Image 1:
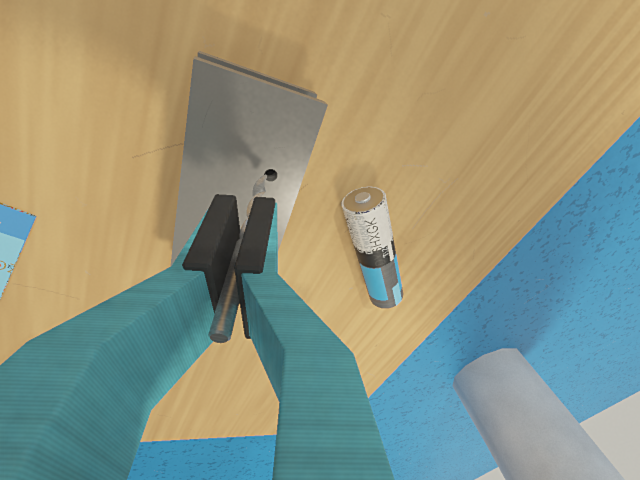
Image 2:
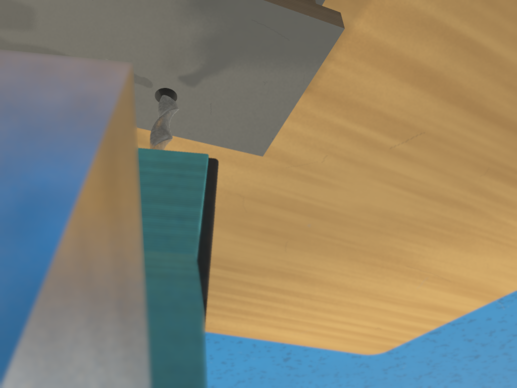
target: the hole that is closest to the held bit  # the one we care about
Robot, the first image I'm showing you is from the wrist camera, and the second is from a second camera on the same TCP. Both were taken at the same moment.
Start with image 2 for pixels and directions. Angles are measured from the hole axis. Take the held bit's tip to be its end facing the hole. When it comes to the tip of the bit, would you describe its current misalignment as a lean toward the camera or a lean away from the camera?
Away
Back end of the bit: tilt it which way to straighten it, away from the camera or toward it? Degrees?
Away from the camera, 12°
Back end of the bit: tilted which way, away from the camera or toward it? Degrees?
Toward the camera, 12°
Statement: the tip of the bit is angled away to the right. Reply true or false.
true
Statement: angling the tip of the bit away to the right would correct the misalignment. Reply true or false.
false
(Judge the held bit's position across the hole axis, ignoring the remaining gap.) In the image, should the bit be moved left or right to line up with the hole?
Left
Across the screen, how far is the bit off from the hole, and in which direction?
0.8 mm to the right
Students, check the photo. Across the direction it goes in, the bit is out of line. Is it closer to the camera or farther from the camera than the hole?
Closer
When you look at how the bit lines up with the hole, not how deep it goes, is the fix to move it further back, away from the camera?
Yes
